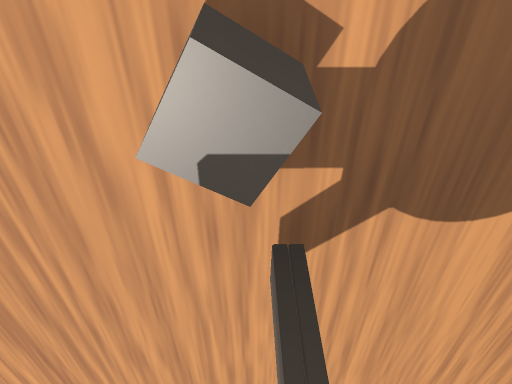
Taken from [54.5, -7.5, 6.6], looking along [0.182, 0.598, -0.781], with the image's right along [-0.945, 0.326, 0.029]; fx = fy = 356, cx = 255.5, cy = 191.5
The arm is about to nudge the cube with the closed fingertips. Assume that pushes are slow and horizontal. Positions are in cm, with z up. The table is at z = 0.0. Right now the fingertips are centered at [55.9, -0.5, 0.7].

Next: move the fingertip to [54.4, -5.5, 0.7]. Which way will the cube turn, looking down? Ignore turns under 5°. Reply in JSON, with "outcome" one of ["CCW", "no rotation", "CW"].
{"outcome": "CCW"}

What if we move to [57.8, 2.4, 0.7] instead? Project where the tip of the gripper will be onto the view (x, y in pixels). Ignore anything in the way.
[255, 332]

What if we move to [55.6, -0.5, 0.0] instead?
[295, 239]
